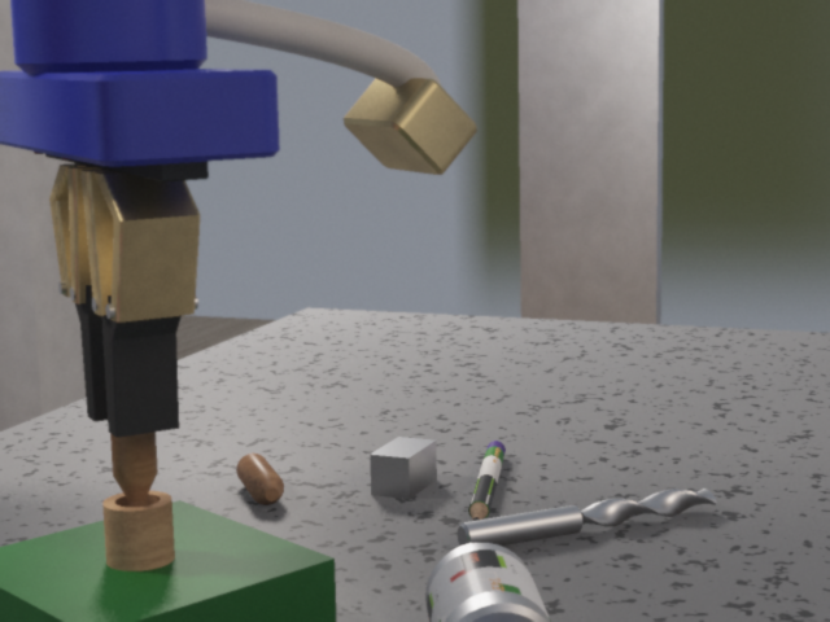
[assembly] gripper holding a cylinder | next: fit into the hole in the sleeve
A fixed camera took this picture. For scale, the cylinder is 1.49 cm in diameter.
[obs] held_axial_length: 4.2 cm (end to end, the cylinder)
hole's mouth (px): x=137, y=500
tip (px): x=136, y=499
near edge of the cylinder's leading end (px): x=136, y=501
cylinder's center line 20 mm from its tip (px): x=133, y=441
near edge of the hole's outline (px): x=137, y=507
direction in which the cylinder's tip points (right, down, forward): [0.02, 0.98, 0.18]
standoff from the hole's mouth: 0 mm
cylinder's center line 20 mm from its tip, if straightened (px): x=133, y=441
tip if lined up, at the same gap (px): x=137, y=500
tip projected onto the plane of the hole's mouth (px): x=136, y=499

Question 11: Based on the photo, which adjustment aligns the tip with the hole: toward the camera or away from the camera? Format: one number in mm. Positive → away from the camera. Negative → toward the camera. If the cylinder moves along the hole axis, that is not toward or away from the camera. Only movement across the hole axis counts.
-1
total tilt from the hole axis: 0 degrees
